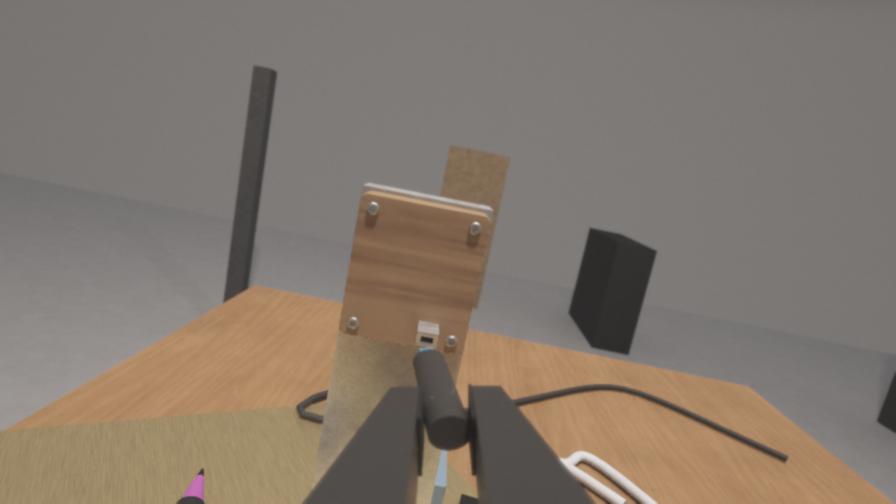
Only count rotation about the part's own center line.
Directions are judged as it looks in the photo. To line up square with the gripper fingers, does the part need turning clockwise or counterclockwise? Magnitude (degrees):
0 deg
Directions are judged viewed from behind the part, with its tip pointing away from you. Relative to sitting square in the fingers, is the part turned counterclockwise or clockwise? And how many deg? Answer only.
0 deg
